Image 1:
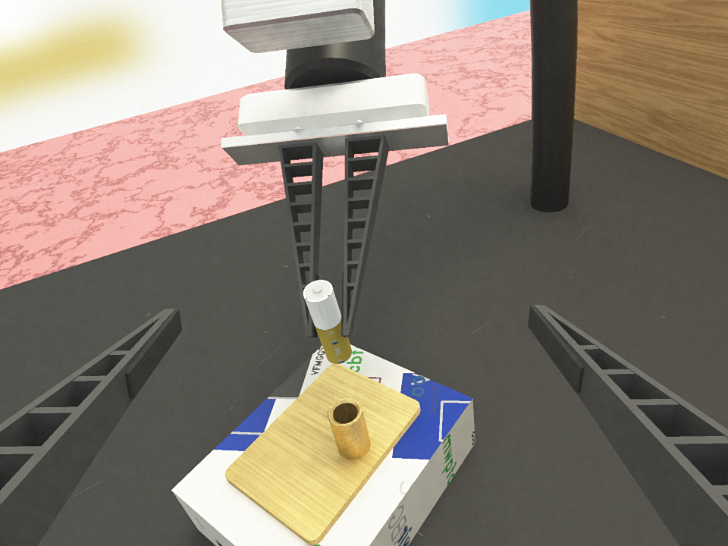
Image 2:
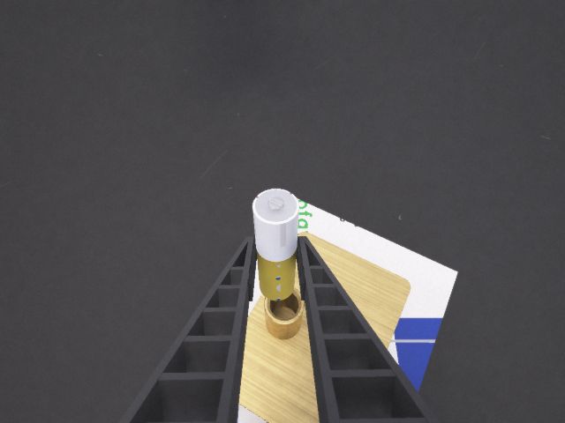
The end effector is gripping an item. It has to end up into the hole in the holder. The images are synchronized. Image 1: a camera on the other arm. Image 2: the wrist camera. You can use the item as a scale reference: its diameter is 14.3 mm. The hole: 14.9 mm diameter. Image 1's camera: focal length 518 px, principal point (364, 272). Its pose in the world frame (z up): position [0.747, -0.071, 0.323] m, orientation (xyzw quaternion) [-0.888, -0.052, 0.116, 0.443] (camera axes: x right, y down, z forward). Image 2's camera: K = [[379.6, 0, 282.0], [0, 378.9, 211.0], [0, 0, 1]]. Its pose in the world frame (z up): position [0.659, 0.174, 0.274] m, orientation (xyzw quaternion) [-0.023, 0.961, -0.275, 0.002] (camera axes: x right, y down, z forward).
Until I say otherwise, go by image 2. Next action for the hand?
Swing the item's back end 8° toward the camera, pivoting on its leading end. Move the item 0.0034 m right and 0.0060 m away from the camera. Then slide it straight in.
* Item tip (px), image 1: (339, 353)
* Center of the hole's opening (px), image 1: (344, 411)
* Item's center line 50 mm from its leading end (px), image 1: (317, 290)
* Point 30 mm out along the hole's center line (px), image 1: (334, 376)
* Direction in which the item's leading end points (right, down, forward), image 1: [0.17, 0.71, 0.68]
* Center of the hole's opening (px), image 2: (284, 303)
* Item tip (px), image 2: (276, 285)
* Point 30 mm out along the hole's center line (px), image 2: (285, 281)
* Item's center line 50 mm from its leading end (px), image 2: (275, 205)
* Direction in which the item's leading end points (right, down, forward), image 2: [-0.01, 0.64, 0.77]
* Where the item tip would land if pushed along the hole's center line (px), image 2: (277, 315)
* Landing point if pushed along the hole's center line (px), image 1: (352, 403)
